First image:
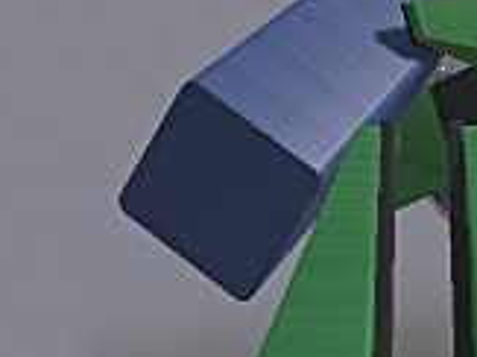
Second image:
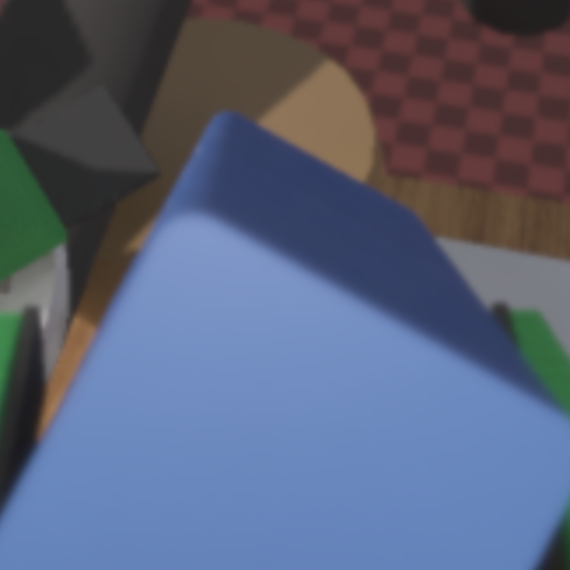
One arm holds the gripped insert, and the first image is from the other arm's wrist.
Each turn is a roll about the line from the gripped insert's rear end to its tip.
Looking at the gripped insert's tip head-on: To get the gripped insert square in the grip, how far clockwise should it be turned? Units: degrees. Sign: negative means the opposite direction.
29
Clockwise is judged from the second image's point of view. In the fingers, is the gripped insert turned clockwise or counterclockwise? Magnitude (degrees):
clockwise, 29°
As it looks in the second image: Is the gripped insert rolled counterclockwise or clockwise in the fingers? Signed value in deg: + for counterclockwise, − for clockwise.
-29
